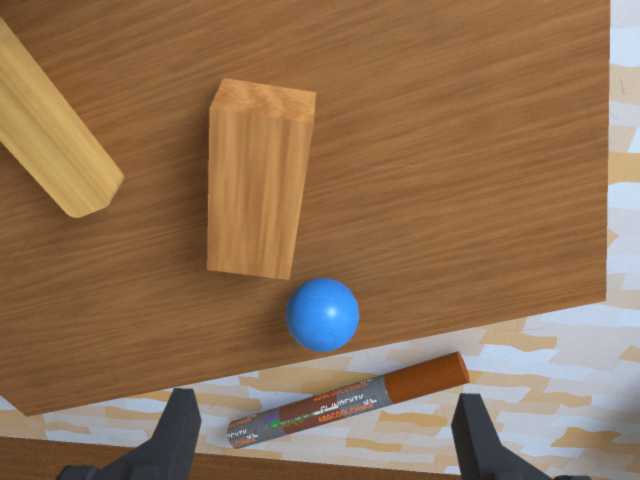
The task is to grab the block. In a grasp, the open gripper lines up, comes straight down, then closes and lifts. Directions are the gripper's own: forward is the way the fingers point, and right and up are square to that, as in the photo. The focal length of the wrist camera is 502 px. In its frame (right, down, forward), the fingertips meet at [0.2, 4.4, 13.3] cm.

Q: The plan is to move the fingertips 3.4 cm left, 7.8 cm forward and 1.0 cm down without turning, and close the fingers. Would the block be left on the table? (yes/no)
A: no
